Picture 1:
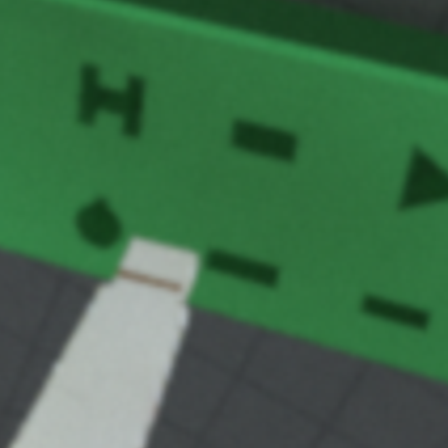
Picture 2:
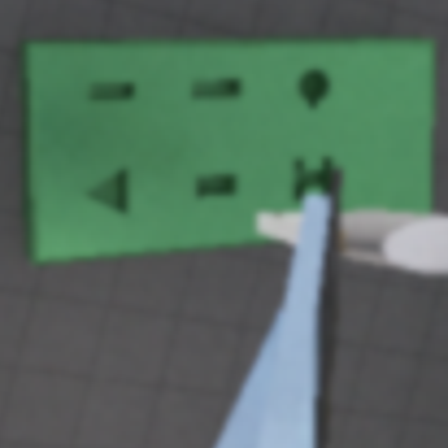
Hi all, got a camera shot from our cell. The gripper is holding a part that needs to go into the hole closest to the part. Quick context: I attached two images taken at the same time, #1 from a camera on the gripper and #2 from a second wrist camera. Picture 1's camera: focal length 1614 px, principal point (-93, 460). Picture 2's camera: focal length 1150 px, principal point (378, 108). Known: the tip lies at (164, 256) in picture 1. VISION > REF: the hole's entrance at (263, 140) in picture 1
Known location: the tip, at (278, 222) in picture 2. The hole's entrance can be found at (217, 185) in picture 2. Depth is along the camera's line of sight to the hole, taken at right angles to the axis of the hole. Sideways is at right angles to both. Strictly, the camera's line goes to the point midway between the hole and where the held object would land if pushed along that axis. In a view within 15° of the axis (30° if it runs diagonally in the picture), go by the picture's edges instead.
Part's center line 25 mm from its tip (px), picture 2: (324, 228)
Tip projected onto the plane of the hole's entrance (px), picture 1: (256, 129)
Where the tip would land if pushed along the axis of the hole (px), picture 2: (222, 191)

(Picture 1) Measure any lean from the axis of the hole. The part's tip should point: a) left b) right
b

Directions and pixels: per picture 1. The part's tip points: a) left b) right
a
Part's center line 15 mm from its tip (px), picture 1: (121, 354)
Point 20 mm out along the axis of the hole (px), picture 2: (252, 204)
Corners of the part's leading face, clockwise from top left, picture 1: (133, 237), (198, 253), (195, 274), (132, 258)
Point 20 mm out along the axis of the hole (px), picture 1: (204, 224)

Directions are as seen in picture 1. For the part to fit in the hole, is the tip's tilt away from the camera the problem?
No

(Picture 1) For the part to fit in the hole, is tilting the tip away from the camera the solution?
Yes

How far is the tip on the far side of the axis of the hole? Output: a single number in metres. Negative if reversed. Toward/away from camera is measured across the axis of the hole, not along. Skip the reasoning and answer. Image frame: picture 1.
-0.0007
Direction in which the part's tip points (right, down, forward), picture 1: [0.38, -0.73, 0.56]
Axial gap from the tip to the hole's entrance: 0.0295 m

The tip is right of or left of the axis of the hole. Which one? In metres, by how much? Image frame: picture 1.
Left, 0.0015 m

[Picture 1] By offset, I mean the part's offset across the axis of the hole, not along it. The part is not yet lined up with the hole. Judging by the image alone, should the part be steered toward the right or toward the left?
Toward the right

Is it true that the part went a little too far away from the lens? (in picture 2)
Yes

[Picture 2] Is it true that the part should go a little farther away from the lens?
No
